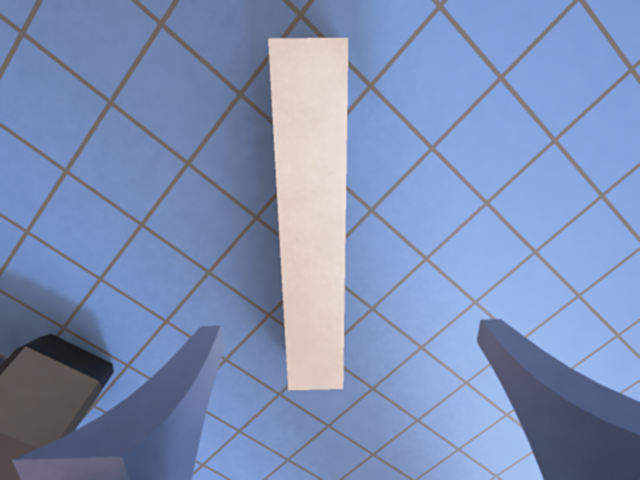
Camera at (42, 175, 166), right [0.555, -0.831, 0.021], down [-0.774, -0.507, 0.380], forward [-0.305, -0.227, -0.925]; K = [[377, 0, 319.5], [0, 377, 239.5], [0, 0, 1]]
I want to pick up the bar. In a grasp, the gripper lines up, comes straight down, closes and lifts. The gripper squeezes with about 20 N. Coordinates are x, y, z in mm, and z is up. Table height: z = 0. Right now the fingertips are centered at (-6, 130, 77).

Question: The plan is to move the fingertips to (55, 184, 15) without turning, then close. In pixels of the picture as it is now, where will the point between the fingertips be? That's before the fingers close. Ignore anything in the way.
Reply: (309, 36)

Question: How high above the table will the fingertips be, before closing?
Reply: 15 mm

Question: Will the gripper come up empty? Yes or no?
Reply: No

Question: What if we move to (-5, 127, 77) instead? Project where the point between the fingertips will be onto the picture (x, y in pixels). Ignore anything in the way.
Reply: (360, 334)

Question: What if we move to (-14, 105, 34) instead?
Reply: (379, 308)

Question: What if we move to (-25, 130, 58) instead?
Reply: (315, 337)
